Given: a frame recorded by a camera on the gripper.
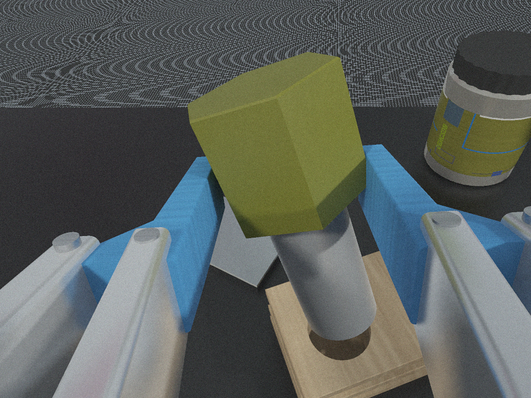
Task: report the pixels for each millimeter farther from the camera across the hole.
2.1

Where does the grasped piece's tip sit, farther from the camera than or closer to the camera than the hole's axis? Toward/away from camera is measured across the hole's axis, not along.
closer

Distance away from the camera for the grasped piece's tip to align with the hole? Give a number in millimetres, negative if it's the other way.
7.7

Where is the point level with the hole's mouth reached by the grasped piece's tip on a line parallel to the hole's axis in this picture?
[336, 344]

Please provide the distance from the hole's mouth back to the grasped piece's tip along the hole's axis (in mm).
33.3

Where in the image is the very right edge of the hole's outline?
[370, 334]

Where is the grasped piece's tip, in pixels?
[340, 310]

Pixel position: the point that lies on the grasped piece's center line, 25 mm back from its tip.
[322, 260]

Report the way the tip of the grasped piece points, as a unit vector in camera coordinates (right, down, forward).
[0.35, 0.81, 0.46]

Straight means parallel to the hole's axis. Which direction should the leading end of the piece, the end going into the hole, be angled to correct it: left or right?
left

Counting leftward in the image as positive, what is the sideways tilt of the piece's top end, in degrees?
19.1°

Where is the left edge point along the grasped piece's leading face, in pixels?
[307, 310]

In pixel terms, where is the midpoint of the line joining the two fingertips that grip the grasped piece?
[289, 178]

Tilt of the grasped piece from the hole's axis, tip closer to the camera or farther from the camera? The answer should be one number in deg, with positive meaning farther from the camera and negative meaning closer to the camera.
-12.5

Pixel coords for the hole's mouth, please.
[338, 328]

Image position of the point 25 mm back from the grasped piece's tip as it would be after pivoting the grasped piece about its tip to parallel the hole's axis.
[345, 275]
